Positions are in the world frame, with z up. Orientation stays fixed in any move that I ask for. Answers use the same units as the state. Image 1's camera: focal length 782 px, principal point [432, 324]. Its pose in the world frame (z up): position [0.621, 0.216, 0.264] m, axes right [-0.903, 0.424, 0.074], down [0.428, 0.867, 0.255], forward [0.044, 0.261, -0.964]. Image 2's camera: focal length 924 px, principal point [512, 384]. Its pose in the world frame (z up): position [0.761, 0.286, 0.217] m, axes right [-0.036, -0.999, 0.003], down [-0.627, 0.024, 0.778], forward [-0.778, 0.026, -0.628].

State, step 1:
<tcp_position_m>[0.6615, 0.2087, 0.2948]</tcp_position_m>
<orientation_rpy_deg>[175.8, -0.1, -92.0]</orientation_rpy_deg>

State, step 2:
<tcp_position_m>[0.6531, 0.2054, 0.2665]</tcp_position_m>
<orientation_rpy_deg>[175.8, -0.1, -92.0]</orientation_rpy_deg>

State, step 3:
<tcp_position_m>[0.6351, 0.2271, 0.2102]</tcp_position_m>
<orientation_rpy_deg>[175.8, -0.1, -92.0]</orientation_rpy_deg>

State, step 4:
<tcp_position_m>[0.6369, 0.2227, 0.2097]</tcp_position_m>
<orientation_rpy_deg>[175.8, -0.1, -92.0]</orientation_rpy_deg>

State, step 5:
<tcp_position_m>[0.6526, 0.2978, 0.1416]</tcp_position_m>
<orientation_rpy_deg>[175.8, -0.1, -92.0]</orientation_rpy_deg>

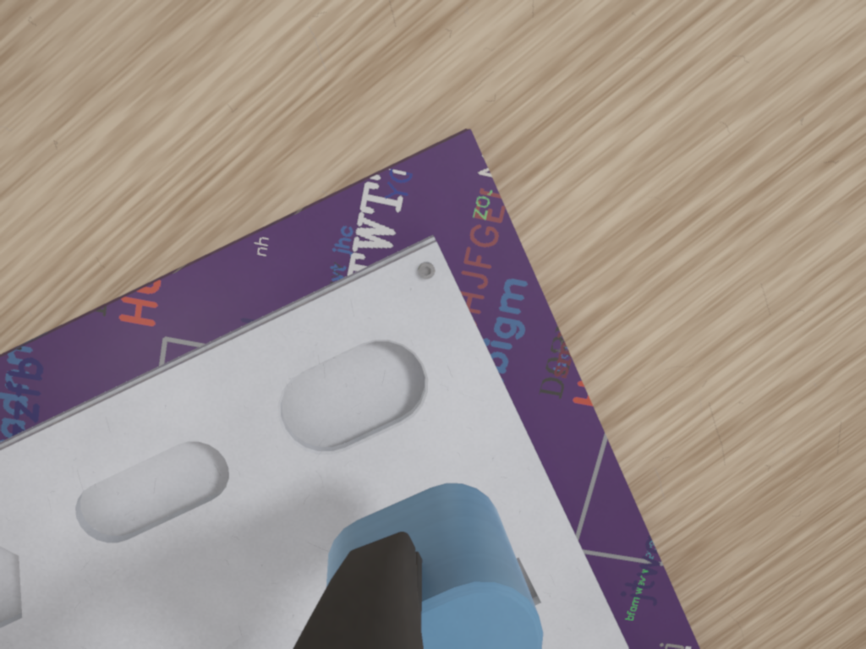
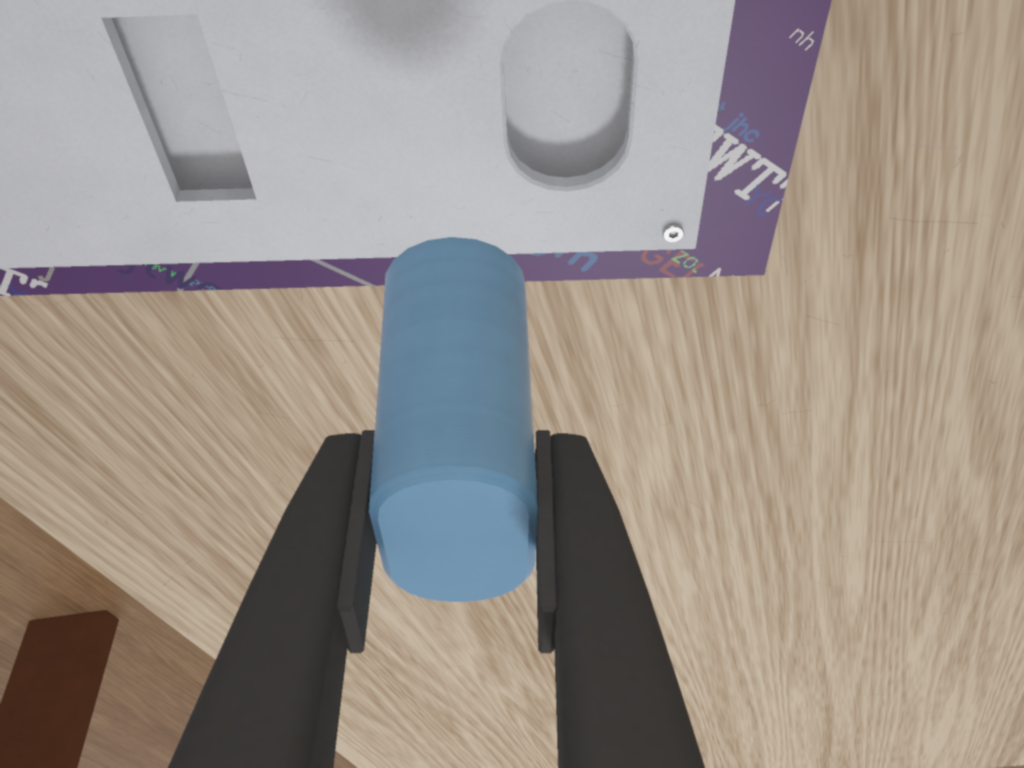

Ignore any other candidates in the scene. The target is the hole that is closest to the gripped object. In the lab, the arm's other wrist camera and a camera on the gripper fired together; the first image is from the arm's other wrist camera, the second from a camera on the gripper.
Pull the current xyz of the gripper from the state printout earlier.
[0.6526, 0.2978, 0.1416]
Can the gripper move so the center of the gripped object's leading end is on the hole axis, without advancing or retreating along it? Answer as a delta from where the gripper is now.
[0.0059, -0.0198, 0.0000]
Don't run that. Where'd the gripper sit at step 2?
[0.6531, 0.2054, 0.2665]
